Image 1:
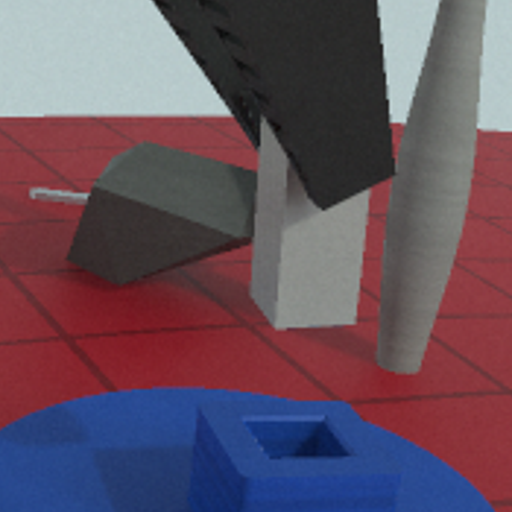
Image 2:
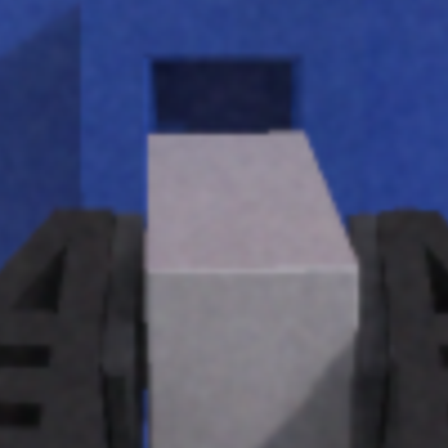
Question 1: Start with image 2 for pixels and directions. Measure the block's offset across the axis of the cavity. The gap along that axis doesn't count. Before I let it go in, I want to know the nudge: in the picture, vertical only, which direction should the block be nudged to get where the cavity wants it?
Up
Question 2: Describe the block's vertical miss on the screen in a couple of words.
Too far down
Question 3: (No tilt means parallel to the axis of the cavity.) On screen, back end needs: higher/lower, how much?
Higher, 5°
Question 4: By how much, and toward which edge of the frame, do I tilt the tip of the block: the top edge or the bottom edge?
5° toward the bottom edge
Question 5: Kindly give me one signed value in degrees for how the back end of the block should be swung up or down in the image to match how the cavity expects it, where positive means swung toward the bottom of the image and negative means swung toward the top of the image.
-5°
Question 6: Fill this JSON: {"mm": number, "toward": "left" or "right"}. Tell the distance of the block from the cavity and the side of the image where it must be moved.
{"mm": 1, "toward": "left"}
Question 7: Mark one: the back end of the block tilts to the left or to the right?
right
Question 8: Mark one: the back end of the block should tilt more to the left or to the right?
left
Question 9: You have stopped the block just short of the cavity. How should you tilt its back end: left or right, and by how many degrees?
Left, 3°
